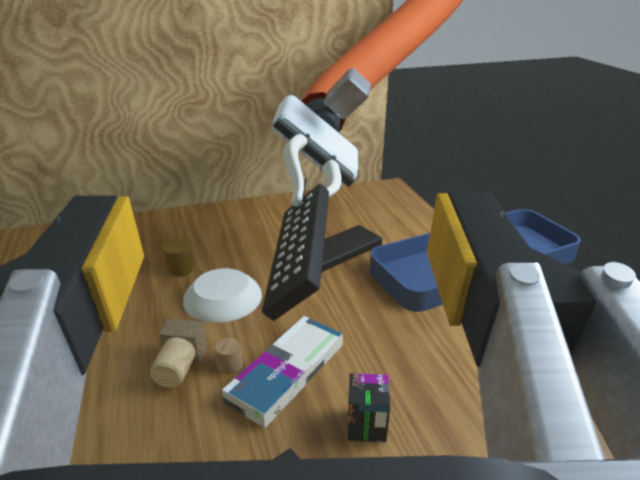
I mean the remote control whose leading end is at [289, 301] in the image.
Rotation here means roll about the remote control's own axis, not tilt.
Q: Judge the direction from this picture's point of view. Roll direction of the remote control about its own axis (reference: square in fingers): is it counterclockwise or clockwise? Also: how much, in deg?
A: 6° clockwise

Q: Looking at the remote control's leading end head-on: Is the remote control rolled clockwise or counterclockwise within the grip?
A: clockwise
